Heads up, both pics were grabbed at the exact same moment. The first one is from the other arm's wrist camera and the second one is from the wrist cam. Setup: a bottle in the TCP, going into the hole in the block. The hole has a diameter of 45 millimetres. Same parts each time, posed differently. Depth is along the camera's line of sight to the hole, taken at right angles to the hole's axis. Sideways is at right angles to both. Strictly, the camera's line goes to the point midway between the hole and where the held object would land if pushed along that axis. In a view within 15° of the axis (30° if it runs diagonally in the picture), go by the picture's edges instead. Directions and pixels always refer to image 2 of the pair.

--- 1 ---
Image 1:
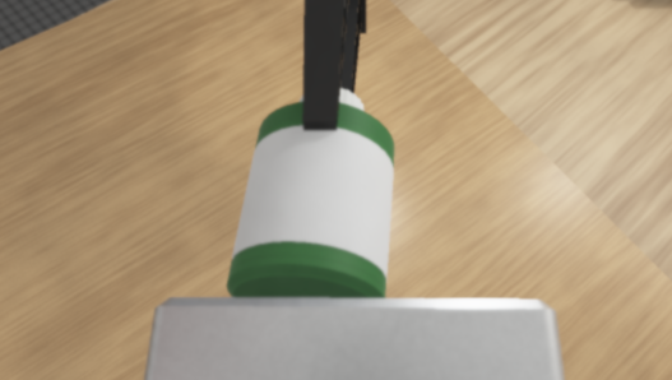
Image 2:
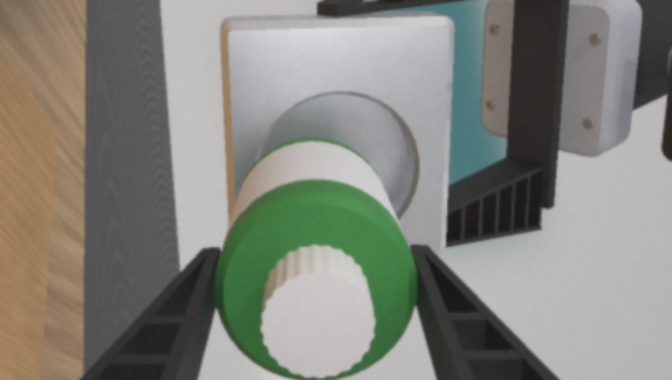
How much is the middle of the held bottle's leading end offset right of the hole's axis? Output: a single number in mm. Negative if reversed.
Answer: -10
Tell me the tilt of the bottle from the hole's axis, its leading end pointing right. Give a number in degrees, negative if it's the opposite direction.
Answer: +5
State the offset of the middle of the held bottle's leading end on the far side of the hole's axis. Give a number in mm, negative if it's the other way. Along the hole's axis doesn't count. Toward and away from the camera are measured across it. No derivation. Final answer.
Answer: +3
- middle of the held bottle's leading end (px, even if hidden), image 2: [311, 206]
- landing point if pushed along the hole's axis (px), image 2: [308, 194]
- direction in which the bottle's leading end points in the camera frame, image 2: [-0.02, -0.17, 0.99]

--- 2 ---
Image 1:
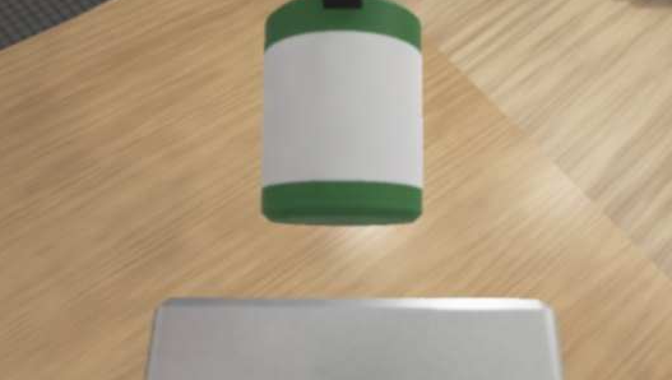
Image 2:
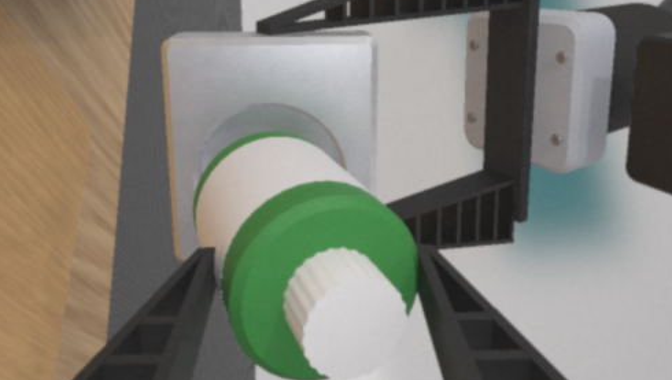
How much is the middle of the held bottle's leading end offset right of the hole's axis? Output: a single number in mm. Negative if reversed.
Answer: 0
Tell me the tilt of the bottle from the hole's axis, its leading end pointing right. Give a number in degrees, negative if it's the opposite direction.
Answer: -18
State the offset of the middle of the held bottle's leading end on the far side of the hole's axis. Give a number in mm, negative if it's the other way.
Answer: -3
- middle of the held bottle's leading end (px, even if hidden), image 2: [266, 201]
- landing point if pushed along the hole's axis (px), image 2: [272, 167]
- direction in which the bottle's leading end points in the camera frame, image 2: [-0.32, -0.22, 0.92]

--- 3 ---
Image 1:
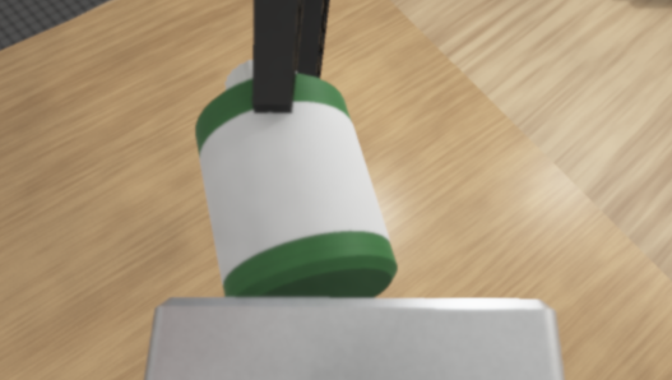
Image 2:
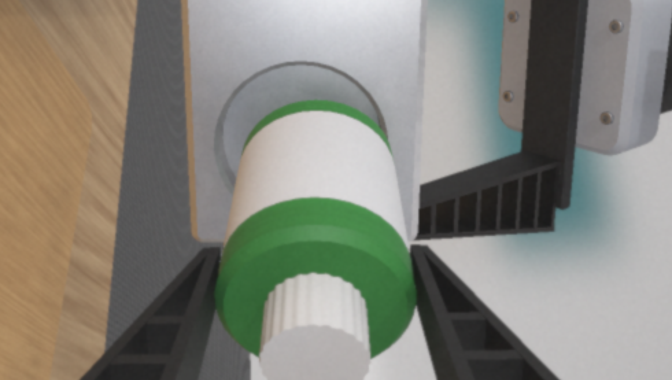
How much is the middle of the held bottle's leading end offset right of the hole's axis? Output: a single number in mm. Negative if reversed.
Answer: +4
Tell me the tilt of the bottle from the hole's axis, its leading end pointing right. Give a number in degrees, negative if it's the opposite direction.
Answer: +1
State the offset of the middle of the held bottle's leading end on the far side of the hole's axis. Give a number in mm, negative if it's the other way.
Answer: +2
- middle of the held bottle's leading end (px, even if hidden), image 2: [316, 161]
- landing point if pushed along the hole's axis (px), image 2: [316, 154]
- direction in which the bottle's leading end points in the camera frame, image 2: [0.01, -0.49, 0.87]

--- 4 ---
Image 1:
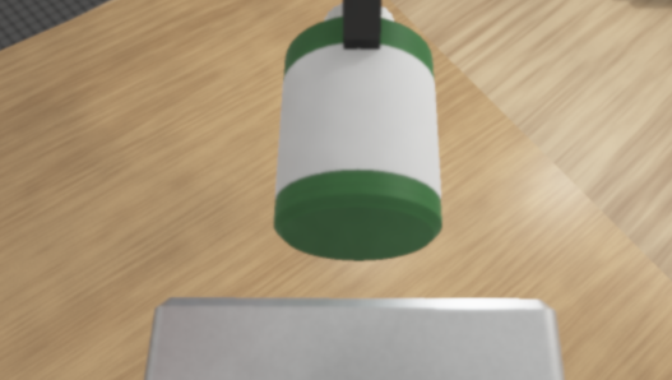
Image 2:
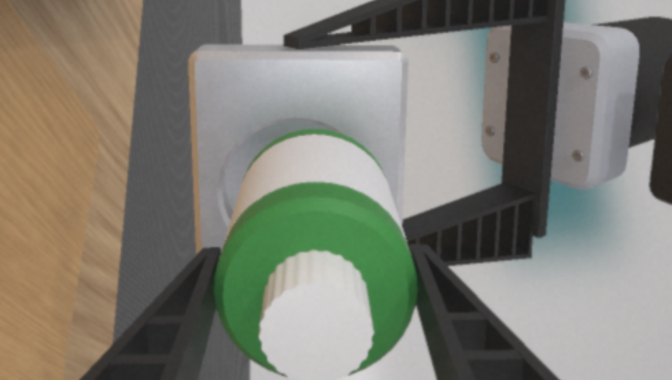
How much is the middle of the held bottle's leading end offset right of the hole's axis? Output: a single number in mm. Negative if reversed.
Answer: +6
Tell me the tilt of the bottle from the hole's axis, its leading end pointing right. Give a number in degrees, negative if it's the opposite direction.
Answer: 0
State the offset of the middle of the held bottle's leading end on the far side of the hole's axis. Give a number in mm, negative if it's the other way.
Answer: -7
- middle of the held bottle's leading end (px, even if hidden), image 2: [314, 197]
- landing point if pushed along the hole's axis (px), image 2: [314, 171]
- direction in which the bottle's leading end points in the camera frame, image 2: [0.00, -0.23, 0.97]
